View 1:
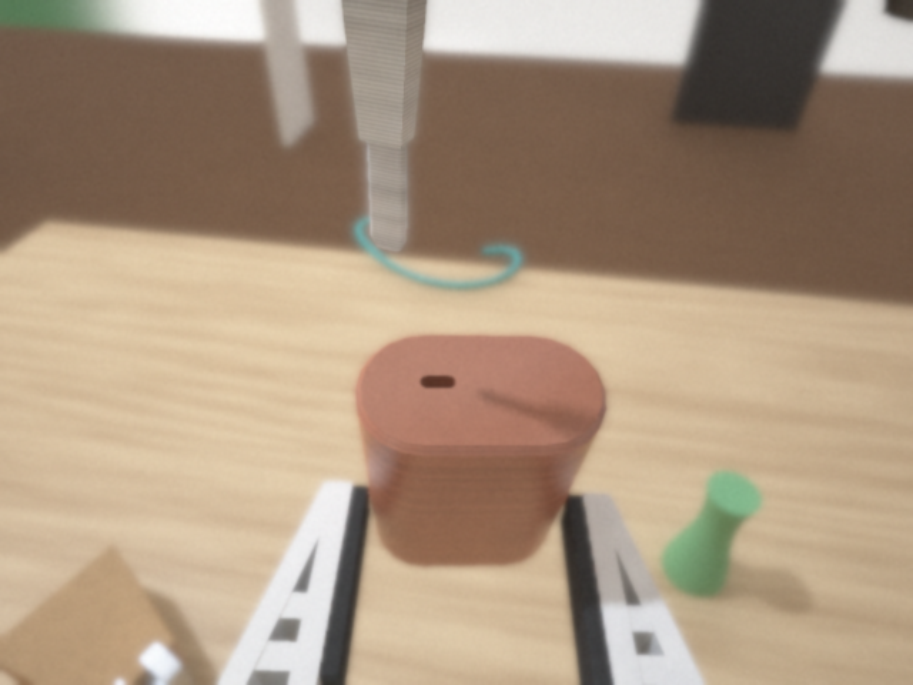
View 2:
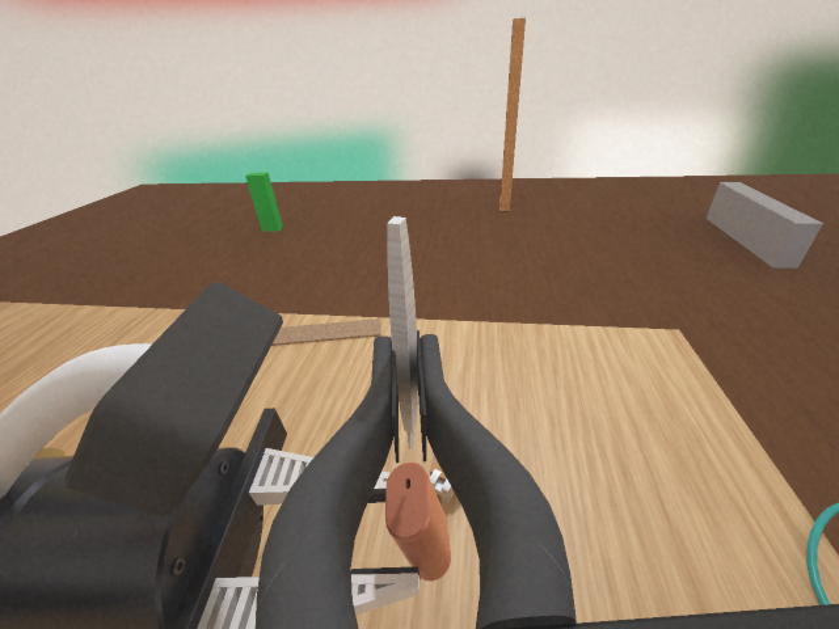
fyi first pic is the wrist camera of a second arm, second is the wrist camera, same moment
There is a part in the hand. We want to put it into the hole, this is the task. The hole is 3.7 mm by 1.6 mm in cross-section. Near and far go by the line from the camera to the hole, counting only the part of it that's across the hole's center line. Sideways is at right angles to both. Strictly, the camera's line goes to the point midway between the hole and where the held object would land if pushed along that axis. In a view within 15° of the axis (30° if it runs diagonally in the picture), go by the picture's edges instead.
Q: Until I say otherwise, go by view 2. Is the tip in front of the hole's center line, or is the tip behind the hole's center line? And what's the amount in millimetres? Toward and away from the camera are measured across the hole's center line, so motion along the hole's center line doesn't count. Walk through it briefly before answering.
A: View 2: tip at x=411, y=445, hole at x=407, y=483
View 1: tip at x=388, y=248, hole at x=438, y=381
Let g be the gap along the axis, d the offset away from view 2's camera, and s the offset to the right in view 2
s ≈ 6.5 mm
In view 2 it looks 9.4 mm out along the axis: 0.55 g + 0.84 d - 0.04 s = 9.4
In view 1 it looks 11.8 mm out along the axis: 0.57 g - 0.33 d + 0.76 s = 11.8
Solving: g = 13.6 mm, d = 2.6 mm
So: Behind, 2.6 mm

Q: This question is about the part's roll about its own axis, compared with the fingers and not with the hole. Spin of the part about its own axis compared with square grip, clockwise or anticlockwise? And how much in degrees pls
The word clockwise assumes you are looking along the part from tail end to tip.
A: Clockwise, 23°

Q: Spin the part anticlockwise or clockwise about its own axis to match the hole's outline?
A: Anticlockwise

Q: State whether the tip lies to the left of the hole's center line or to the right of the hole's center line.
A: Right

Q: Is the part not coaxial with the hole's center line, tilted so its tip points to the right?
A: No

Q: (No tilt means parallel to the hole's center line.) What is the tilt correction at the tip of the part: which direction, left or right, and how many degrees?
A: Right, 11°

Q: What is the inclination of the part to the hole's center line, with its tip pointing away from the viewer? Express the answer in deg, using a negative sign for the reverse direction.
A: 5

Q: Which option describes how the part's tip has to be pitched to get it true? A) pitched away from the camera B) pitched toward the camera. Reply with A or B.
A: B
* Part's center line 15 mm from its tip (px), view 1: x=385, y=68
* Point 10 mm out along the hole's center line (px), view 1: x=440, y=318
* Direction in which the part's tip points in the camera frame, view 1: [-0.06, 0.78, 0.63]
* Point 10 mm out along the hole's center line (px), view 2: x=399, y=467
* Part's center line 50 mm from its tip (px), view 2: x=403, y=328
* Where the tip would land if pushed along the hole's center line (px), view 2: x=421, y=468
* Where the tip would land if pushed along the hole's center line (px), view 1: x=393, y=342
